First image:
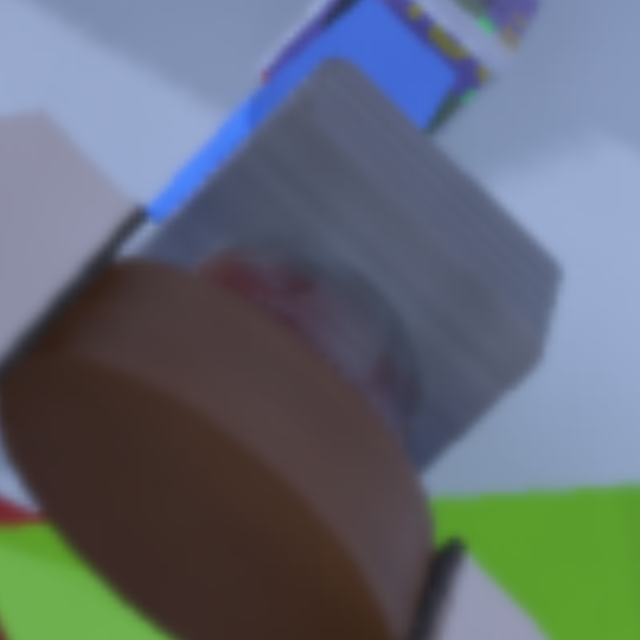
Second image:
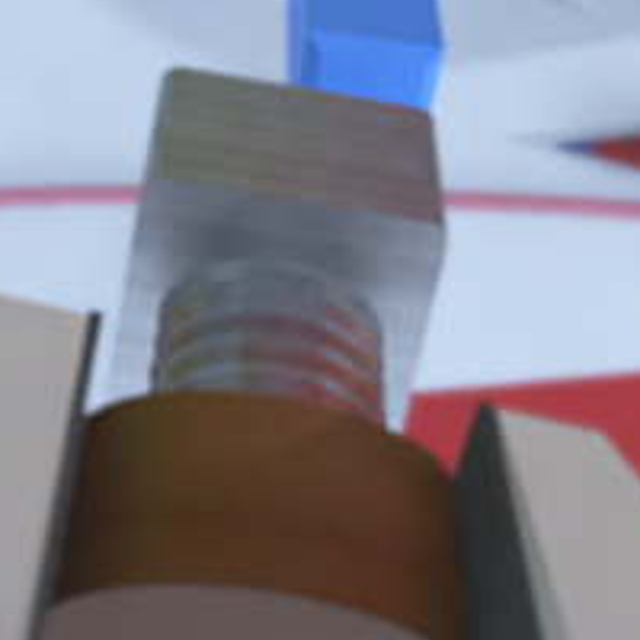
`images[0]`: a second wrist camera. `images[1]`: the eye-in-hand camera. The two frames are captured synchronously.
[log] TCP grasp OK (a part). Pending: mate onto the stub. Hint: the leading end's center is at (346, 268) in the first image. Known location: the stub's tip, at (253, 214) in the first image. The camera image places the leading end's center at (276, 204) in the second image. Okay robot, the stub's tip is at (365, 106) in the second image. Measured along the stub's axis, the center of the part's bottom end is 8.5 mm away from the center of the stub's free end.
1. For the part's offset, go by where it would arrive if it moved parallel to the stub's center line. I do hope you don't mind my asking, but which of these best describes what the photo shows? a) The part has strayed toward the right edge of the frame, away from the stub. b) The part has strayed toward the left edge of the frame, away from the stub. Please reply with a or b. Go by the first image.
a
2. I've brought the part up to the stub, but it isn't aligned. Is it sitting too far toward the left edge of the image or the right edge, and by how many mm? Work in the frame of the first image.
The right edge, 6.5 mm
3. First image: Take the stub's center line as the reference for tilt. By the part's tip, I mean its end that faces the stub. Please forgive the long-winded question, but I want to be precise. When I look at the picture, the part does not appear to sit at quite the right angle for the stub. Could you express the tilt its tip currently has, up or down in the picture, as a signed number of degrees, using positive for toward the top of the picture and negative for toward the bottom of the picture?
+3°
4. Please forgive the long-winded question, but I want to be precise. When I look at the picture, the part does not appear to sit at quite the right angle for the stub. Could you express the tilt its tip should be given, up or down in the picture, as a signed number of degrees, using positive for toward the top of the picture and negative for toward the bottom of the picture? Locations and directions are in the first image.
-3°
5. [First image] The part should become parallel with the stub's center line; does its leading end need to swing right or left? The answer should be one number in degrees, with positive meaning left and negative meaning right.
1
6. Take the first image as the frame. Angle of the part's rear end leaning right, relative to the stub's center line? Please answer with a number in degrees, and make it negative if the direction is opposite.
-1
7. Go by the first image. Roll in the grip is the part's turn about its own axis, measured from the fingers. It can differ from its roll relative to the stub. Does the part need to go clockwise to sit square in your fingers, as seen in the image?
Yes
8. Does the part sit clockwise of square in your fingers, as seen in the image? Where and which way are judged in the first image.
No
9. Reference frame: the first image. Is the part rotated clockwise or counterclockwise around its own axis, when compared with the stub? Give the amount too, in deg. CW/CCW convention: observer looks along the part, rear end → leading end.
clockwise, 2°
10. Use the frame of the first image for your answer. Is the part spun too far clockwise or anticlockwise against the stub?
clockwise
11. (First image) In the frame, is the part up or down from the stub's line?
It's down from the line in the frame.
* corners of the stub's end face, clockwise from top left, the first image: (247, 128), (341, 213), (259, 299), (165, 215)
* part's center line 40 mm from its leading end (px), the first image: (210, 517)
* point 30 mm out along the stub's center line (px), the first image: (149, 333)
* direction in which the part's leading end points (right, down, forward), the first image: [-0.07, -0.35, 0.93]
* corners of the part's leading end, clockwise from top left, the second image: (163, 60), (439, 108), (382, 339), (121, 296)
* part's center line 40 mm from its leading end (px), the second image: (256, 630)
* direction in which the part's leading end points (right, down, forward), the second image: [0.01, -0.41, 0.91]
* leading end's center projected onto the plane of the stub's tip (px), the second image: (277, 138)
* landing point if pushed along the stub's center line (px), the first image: (365, 239)
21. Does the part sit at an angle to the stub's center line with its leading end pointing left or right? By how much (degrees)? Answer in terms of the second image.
right, 1°
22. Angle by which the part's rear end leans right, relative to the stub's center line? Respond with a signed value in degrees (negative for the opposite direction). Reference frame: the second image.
-1
